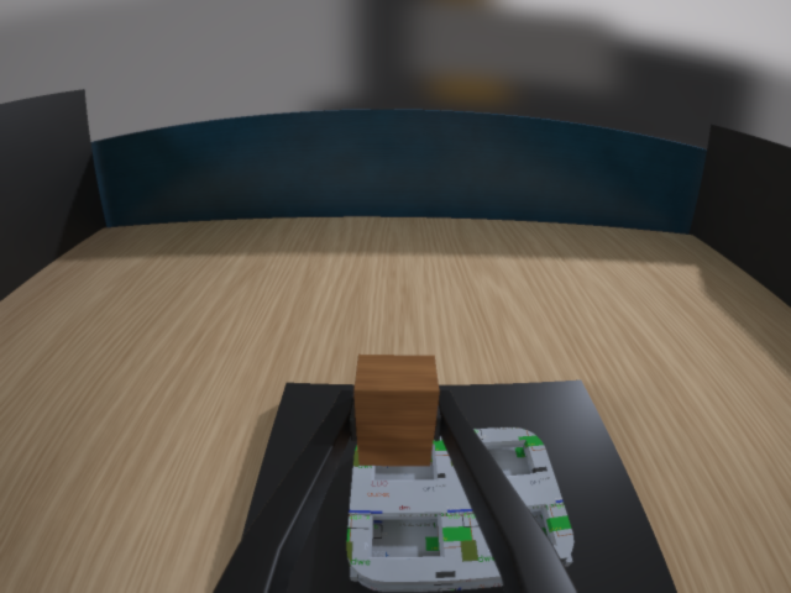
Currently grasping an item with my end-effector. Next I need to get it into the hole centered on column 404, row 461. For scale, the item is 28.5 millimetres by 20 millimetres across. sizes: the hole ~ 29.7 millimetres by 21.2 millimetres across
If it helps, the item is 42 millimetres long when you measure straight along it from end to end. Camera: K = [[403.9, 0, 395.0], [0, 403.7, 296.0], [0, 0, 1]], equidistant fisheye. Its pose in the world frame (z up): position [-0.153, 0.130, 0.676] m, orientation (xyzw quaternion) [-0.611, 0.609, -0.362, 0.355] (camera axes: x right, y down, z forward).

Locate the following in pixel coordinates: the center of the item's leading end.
(394, 447)
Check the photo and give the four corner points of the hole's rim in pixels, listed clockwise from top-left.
(375, 446), (432, 446), (434, 478), (374, 478)
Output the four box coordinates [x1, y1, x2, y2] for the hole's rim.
[374, 446, 434, 478]
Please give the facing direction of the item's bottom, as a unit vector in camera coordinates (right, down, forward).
[-0.02, 0.87, 0.49]
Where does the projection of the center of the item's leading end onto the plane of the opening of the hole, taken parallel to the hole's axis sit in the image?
(394, 491)
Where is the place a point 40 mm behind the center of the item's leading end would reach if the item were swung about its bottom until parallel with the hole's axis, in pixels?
(395, 376)
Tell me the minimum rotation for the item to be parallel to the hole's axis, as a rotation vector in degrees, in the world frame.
[0, 0, 0]
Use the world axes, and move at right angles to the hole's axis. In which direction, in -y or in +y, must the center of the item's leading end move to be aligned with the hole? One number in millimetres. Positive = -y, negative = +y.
5.2
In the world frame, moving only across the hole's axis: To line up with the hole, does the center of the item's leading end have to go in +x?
yes
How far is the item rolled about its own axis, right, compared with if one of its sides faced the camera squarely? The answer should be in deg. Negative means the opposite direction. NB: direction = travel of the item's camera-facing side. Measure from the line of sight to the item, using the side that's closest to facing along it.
1
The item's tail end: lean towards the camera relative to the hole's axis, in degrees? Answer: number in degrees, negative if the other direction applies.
0
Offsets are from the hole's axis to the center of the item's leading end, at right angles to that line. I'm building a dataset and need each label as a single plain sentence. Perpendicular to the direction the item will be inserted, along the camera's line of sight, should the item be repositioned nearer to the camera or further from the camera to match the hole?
It should be repositioned further from the camera.
